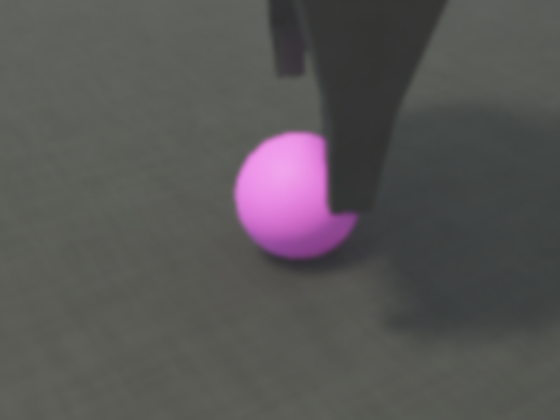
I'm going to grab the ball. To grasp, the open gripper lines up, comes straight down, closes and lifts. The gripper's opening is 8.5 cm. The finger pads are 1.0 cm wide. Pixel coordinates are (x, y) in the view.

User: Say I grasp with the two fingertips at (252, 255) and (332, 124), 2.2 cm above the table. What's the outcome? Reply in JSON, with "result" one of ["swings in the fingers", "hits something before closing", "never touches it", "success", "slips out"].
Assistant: {"result": "success"}
